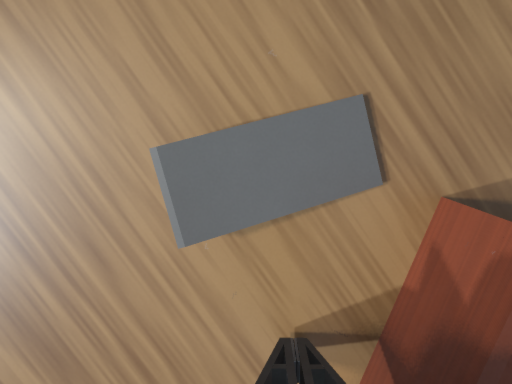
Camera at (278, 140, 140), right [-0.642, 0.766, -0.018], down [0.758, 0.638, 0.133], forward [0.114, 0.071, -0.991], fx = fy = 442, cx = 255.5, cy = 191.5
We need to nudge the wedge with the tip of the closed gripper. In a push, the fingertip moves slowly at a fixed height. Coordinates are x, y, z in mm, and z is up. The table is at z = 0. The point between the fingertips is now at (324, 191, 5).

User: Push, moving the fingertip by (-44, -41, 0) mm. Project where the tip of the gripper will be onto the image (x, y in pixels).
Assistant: (283, 162)

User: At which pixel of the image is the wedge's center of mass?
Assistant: (248, 173)

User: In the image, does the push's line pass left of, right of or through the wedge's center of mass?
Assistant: Right of it

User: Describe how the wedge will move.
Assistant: It slides, and turns counterclockwise by about 30° (seen from above).
